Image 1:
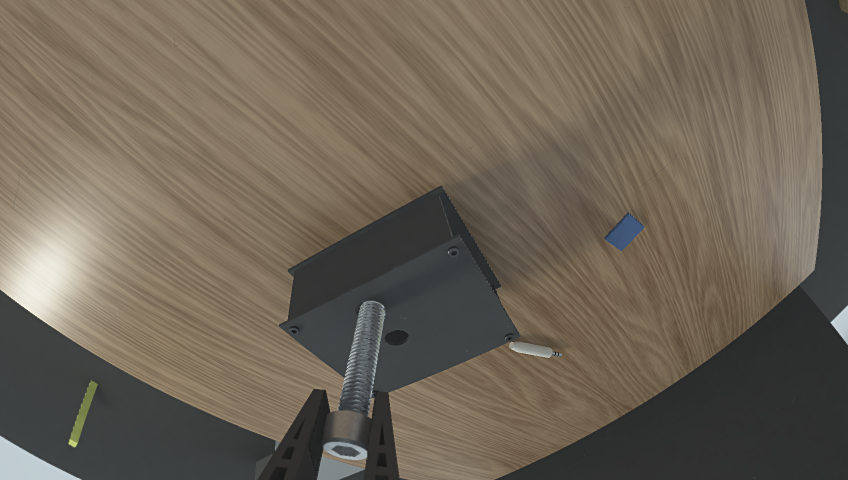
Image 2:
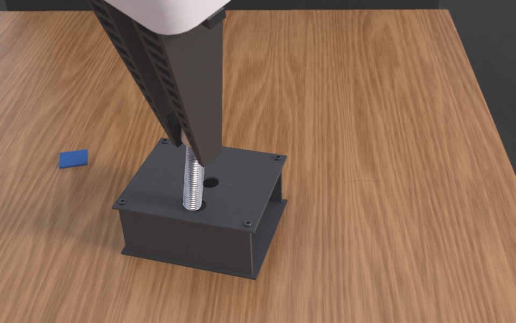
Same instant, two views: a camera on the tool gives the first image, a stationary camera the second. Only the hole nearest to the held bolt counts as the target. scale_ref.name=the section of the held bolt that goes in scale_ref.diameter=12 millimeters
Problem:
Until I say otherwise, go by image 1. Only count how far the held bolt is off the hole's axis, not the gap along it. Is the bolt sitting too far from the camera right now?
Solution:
No

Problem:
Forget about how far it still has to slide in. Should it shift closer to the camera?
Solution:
No

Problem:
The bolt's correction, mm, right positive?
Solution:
-2.0 mm

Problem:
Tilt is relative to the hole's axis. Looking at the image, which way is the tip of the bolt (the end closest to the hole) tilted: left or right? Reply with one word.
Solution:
right

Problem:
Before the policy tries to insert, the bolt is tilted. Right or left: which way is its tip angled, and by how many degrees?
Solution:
Right, 11 degrees
